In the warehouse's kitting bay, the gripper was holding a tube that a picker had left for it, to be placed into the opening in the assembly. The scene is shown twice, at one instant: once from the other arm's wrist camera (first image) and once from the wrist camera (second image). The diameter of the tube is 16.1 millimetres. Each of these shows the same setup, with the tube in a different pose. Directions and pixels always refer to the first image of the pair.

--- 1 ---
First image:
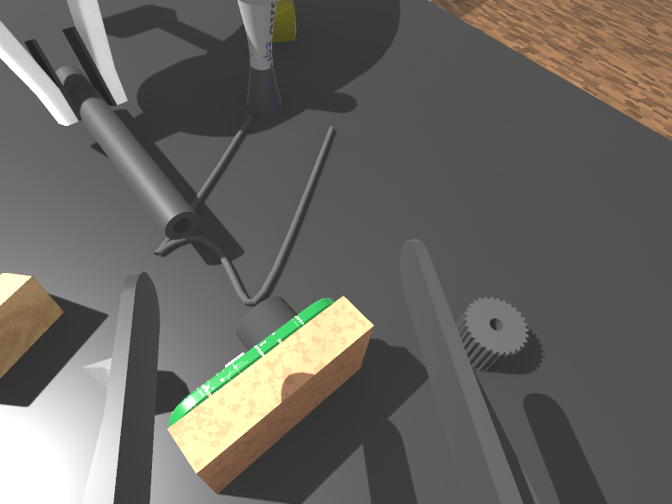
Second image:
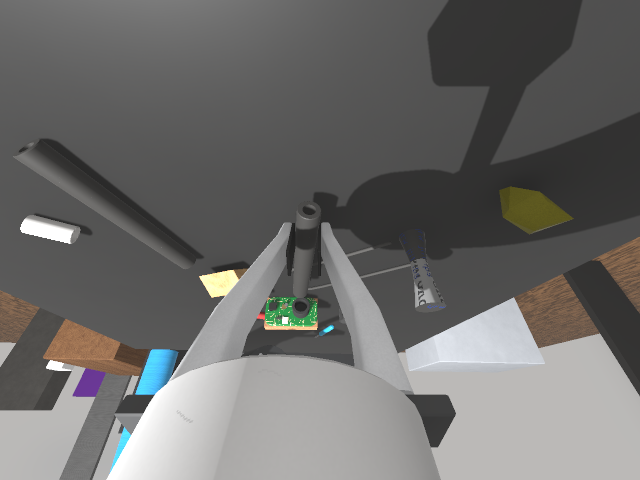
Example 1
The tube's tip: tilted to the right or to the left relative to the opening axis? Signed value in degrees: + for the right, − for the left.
-3

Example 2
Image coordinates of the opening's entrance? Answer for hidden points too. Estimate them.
(260, 317)

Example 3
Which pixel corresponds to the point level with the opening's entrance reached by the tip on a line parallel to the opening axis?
(258, 312)

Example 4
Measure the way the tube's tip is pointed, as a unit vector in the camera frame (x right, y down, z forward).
[0.63, 0.65, -0.42]

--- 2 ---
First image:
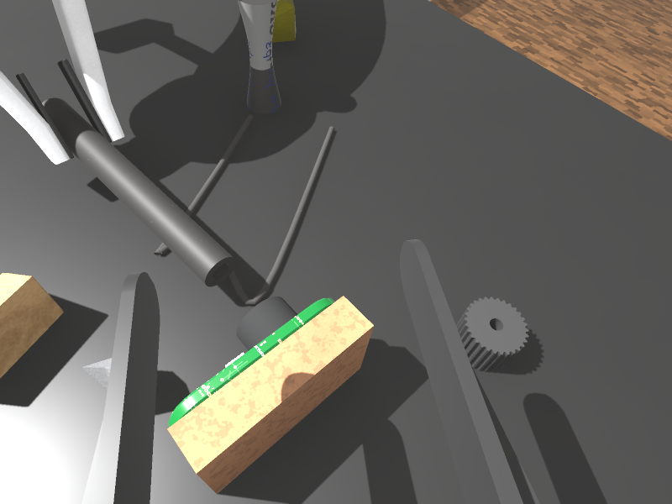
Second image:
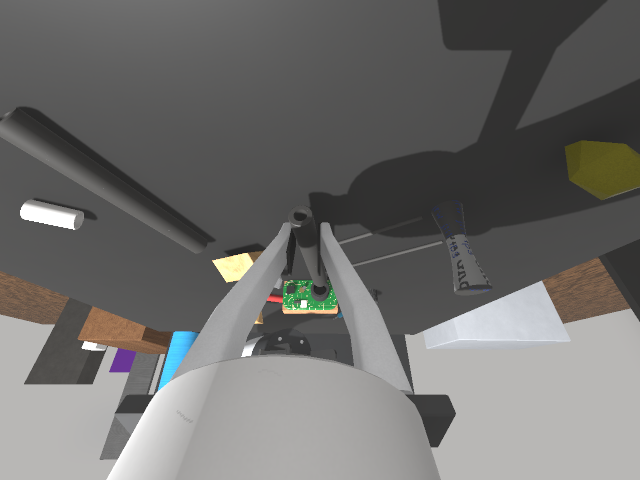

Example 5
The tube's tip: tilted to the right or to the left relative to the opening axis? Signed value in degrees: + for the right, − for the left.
4

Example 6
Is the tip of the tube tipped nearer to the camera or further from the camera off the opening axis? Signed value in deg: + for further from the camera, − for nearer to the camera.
5

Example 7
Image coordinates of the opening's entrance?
(260, 317)

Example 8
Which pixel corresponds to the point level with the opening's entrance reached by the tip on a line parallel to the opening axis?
(260, 317)

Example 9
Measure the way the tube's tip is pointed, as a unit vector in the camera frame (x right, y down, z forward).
[0.73, 0.61, -0.31]

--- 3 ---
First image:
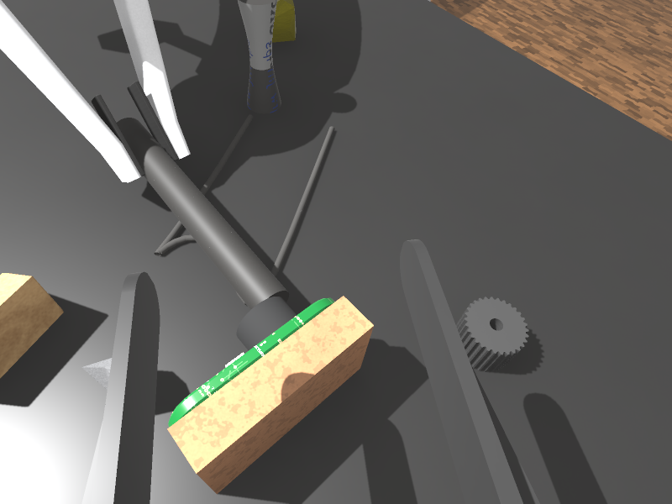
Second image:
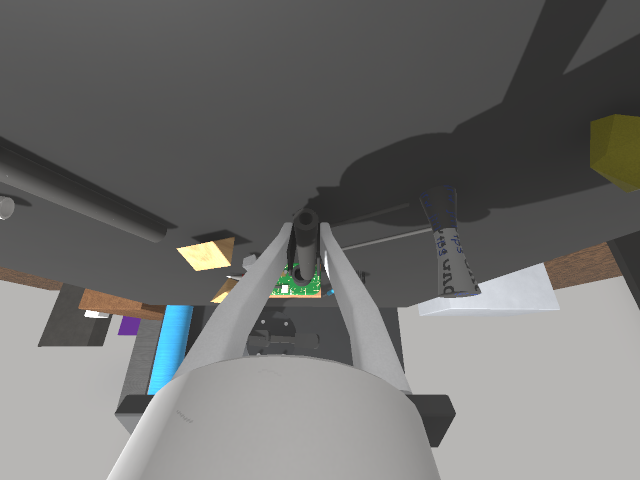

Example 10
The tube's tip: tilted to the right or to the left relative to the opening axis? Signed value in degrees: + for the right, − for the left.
-2

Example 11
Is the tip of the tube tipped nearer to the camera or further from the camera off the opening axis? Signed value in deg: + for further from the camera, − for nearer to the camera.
0

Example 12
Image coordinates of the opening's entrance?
(260, 317)

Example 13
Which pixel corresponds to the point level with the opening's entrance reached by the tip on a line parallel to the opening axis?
(275, 307)

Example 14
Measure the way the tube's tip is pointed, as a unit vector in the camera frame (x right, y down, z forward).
[0.64, 0.64, -0.42]

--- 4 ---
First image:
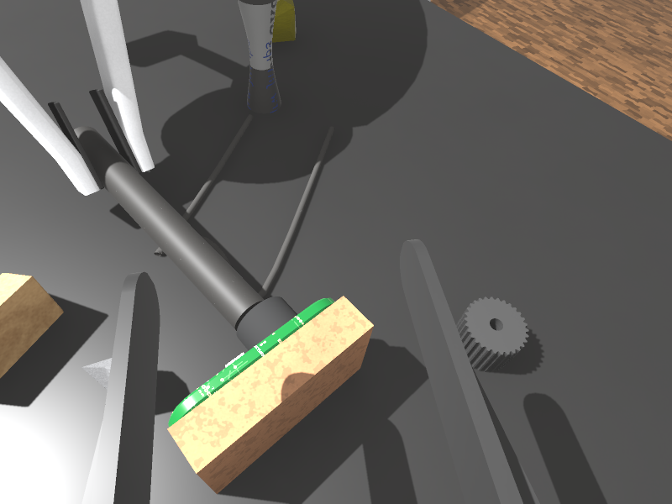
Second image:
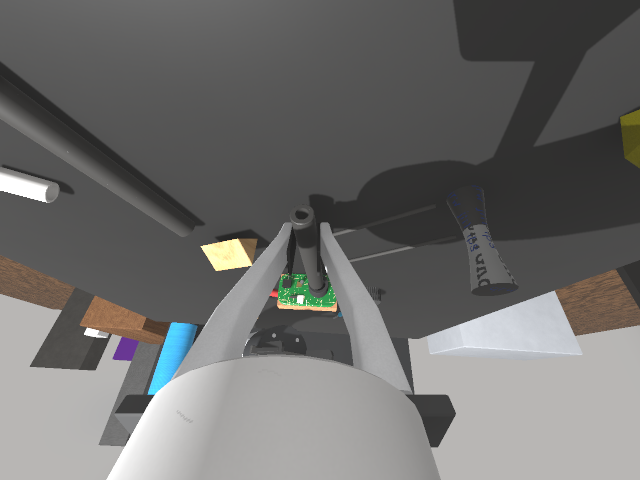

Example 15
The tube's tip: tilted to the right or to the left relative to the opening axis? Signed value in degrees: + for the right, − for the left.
3

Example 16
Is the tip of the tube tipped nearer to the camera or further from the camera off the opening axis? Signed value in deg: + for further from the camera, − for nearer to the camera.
2

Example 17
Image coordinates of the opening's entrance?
(260, 317)

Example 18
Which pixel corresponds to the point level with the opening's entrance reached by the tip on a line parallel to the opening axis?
(255, 320)

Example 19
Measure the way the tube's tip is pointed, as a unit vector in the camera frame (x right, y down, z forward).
[0.70, 0.61, -0.36]
